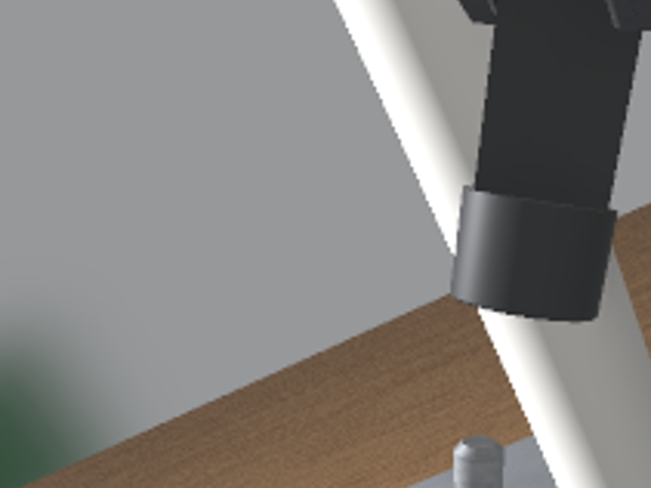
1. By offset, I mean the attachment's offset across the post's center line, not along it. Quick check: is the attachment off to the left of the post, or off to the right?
It's off to the right.

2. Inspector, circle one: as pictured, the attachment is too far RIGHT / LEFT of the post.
Right

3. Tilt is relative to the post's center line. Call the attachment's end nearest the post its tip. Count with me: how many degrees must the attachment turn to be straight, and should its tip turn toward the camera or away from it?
7 degrees, away from the camera.

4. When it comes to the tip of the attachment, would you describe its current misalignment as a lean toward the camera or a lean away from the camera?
Toward

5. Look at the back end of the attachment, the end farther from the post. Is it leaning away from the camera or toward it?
Away

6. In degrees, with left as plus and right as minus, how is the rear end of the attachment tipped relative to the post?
-8°

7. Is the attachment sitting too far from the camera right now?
Yes

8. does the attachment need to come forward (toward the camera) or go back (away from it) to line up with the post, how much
forward, 7 mm
